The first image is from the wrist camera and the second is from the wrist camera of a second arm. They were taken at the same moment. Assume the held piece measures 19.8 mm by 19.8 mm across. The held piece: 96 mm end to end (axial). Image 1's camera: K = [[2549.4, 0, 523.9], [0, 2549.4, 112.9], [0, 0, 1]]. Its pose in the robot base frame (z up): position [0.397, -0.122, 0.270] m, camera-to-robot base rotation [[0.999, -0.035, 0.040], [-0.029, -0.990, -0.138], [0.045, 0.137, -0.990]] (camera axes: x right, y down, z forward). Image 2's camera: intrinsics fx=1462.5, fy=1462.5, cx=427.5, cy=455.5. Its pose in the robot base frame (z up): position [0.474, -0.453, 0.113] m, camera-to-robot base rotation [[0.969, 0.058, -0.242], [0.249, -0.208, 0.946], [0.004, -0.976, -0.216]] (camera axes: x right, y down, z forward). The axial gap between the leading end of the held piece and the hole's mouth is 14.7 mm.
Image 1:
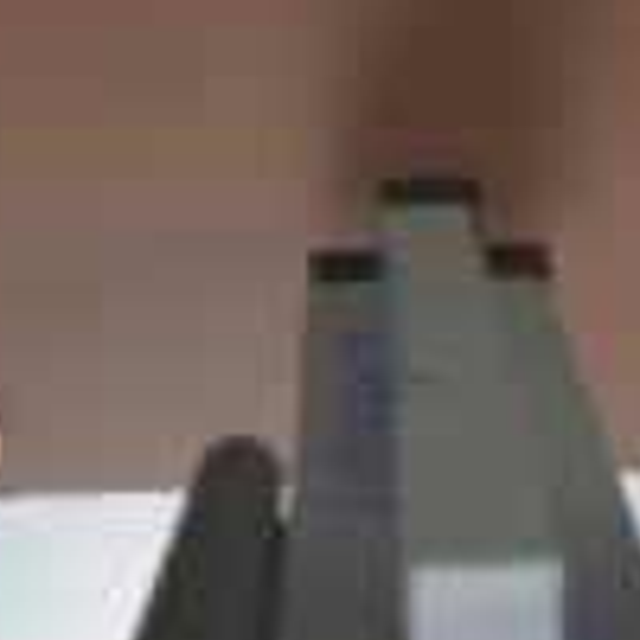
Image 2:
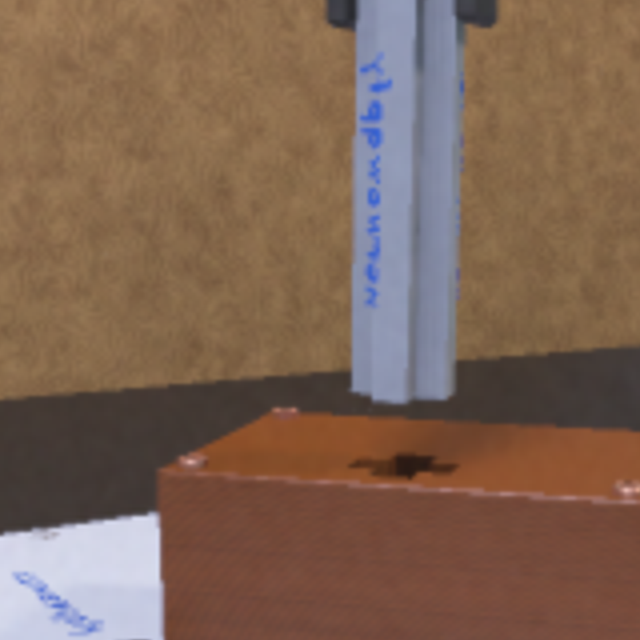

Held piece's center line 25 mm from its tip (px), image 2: [405, 272]
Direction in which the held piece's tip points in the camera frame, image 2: [-0.03, 0.97, 0.22]
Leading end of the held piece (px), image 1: [426, 322]
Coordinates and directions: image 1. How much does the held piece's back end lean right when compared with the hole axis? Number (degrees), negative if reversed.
+1.3
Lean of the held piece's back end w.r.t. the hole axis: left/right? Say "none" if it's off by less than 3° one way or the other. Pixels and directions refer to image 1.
none
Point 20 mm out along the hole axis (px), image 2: [403, 369]
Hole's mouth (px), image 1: [431, 296]
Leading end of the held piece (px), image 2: [402, 394]
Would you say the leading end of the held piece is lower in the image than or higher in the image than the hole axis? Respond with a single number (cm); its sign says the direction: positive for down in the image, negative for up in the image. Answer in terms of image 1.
-0.1
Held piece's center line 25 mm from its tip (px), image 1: [436, 395]
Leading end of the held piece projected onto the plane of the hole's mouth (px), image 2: [402, 464]
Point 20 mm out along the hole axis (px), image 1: [433, 347]
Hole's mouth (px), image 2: [403, 466]
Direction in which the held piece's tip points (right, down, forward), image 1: [-0.07, -0.14, 0.99]
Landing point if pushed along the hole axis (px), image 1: [425, 286]
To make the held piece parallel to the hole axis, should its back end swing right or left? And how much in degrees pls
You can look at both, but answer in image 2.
1.3° left
